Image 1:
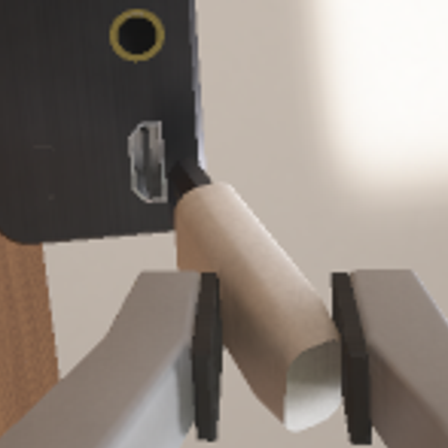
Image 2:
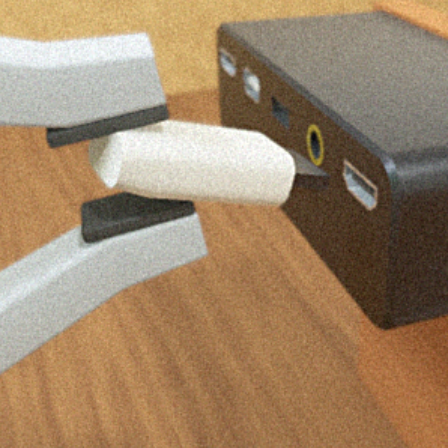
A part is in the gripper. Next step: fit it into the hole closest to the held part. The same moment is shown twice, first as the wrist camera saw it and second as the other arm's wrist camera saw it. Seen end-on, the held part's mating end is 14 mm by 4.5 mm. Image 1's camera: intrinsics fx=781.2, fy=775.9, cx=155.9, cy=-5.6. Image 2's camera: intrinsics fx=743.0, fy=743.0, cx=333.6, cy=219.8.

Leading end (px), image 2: (308, 173)
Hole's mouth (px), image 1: (147, 163)
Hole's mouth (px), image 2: (359, 186)
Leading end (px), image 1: (180, 193)
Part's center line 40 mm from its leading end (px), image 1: (314, 385)
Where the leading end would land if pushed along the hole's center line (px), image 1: (174, 163)
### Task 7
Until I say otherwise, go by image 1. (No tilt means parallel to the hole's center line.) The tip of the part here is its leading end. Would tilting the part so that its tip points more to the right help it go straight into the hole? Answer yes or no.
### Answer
yes
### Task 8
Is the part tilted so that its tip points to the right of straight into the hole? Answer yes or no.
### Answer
no
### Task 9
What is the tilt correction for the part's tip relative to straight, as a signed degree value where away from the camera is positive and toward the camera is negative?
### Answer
+12.2°
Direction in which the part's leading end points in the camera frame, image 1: [-0.38, -0.37, 0.85]
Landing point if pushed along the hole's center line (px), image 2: (361, 165)
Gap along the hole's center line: 11.3 mm
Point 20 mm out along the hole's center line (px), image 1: (153, 220)
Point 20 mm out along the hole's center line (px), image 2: (264, 202)
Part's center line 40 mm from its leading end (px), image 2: (105, 151)
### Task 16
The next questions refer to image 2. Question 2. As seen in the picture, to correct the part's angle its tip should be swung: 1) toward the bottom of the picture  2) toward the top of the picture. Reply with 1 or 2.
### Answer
2
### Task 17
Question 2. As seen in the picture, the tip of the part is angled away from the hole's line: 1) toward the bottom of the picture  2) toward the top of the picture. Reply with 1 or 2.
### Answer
1
